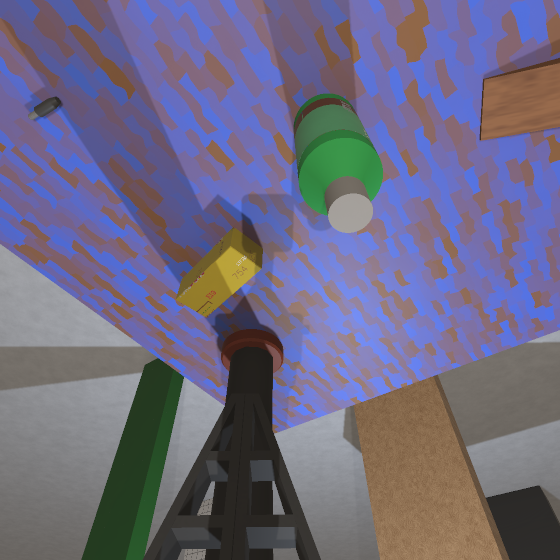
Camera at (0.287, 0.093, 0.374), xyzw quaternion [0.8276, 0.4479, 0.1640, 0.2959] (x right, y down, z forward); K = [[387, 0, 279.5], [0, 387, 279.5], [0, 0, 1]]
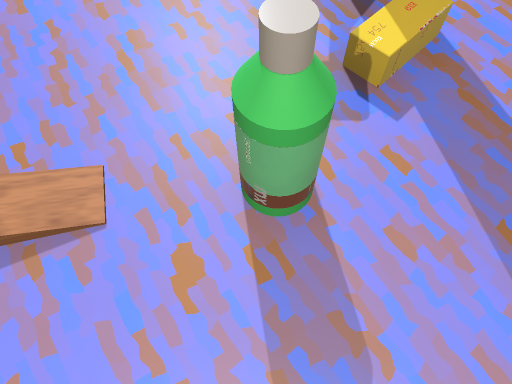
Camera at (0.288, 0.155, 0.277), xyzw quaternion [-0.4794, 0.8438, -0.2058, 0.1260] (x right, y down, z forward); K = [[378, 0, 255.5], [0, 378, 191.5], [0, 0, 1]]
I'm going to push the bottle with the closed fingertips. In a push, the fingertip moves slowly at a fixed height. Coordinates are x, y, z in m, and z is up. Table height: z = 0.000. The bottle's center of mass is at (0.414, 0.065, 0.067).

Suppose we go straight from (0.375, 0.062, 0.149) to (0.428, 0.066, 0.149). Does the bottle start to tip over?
Yes.
